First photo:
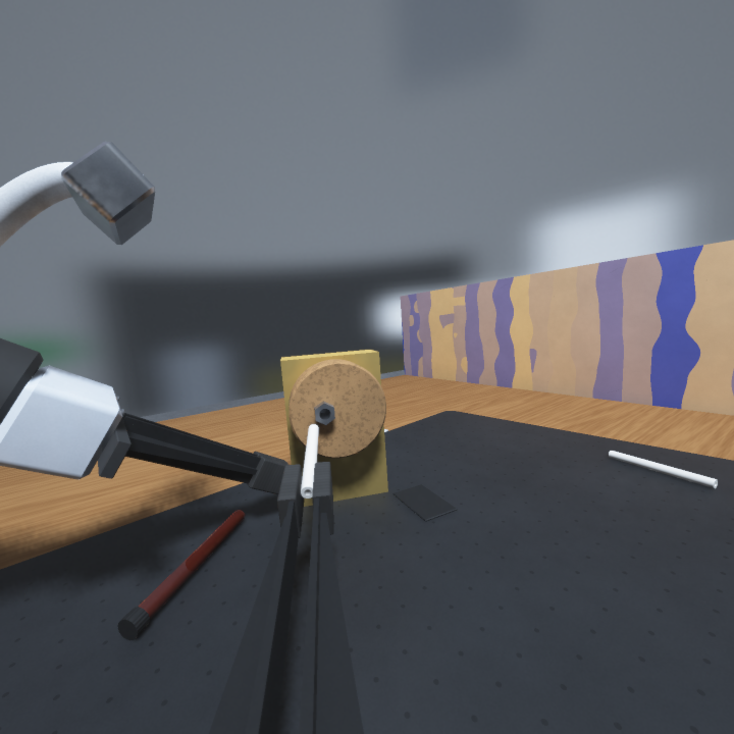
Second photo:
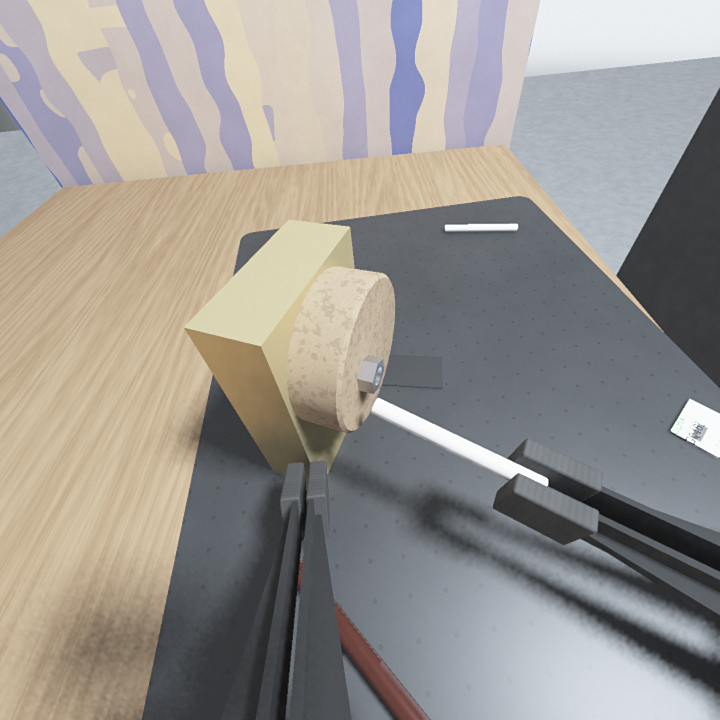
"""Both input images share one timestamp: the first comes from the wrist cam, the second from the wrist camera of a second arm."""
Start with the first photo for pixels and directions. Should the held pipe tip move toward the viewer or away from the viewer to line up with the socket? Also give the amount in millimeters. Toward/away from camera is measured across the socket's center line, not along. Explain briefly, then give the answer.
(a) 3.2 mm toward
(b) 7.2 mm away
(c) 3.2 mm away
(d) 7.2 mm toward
The first photo: tip at (313,429), socket at (325,414)
The second photo: tip at (374,405), socket at (378,376)
Let g be the gap along the axis, d the offset away from the first photo's camera, and s the offset to the right in the first photo
s ≈ -11.0 mm
In the first photo it looks 6.3 mm out along the axis: 0.27 g + 0.96 d + 0.08 s = 6.3
In the second photo it looks 1.5 mm out along the axis: 0.97 g + 0.21 d + 0.09 s = 1.5
Solving: g = 1.0 mm, d = 7.2 mm
=> d
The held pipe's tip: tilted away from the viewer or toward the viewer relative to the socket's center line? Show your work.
Tip at (313,429)
50 mm back along its center line: (310,467)
If it were straight, that would be at (320,454)
The difference has a component of 9.5 px away from the viewer
At about 1.66 px/mm, that's 9.5 / 1.66 = 5.7 mm
Its back end leans asin(5.7 / 50) = 7° that way, so its tip points toward the viewer
=> Toward
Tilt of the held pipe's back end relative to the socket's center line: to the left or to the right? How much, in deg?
Left, 9°
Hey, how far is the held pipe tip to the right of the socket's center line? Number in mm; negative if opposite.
-11.0
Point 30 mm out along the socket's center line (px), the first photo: (330,425)
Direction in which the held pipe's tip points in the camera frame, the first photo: [-0.09, -0.26, 0.96]
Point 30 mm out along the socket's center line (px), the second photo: (447,392)
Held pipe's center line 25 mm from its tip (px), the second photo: (427,431)
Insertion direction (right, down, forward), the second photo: [-0.93, -0.22, 0.29]
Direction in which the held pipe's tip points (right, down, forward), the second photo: [-0.88, -0.40, 0.25]
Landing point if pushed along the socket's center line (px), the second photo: (372,405)
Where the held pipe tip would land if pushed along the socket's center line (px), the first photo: (313,428)
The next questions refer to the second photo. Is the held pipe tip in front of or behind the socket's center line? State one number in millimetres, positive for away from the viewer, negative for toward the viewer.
2.7
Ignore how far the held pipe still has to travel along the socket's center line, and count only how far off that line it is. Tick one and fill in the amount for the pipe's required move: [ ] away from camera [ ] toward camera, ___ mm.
Toward camera, 2.7 mm
